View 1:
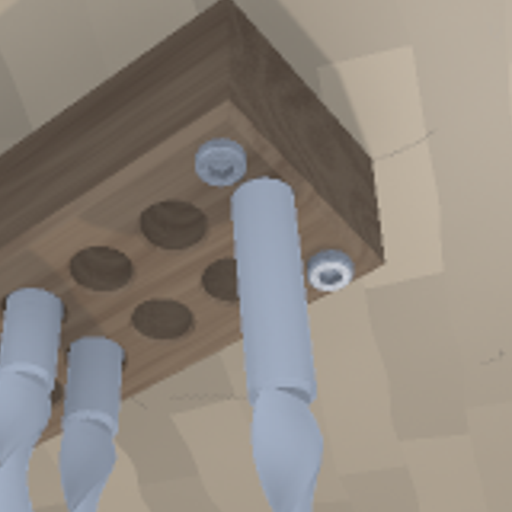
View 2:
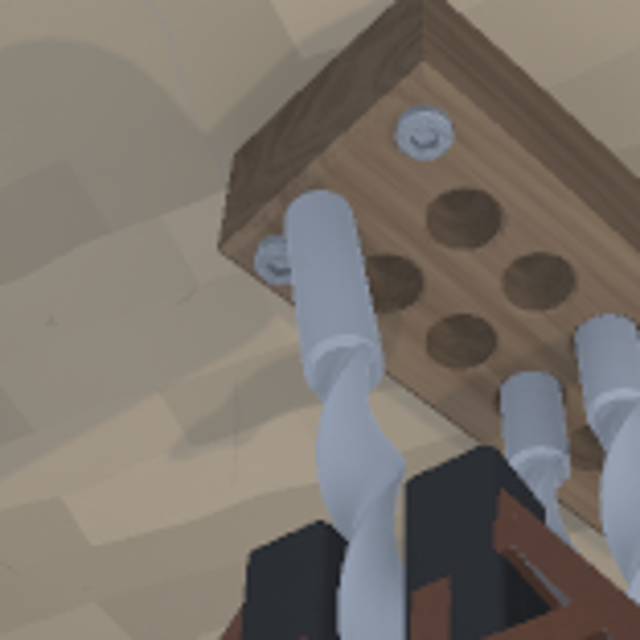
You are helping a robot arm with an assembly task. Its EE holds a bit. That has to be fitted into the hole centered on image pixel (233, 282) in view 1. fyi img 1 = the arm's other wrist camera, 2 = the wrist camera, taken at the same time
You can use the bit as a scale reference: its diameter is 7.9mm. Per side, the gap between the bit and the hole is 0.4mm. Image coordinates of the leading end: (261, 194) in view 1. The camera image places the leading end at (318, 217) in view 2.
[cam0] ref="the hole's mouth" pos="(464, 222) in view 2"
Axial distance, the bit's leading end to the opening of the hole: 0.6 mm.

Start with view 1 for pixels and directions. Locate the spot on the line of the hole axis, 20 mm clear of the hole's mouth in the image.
(235, 396)
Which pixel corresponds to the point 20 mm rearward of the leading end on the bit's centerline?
(275, 326)
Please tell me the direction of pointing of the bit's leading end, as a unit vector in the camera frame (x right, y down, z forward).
[-0.05, -0.86, 0.51]
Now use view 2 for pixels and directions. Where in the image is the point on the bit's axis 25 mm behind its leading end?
(339, 341)
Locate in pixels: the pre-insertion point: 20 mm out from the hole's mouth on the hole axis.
(471, 332)
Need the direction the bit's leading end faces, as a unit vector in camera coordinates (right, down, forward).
[-0.12, -0.67, 0.74]
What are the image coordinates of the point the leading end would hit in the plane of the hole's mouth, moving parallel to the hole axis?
(318, 214)
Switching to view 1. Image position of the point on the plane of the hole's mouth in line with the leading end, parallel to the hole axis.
(261, 191)
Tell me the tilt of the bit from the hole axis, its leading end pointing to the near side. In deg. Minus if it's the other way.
8.0
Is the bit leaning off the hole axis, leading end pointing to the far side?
no
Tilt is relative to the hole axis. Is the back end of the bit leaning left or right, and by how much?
Right, 3.0°
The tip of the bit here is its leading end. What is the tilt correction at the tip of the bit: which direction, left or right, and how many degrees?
Right, 3.0°
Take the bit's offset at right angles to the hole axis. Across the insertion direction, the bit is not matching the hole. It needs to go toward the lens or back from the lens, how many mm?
Back from the lens, 16.2 mm.
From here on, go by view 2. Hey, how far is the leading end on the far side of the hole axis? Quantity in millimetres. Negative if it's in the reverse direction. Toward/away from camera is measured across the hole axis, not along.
-1.1
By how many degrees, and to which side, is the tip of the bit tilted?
7.4° to the left
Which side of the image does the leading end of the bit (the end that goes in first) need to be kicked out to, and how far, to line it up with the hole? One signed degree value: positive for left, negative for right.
-7.4°
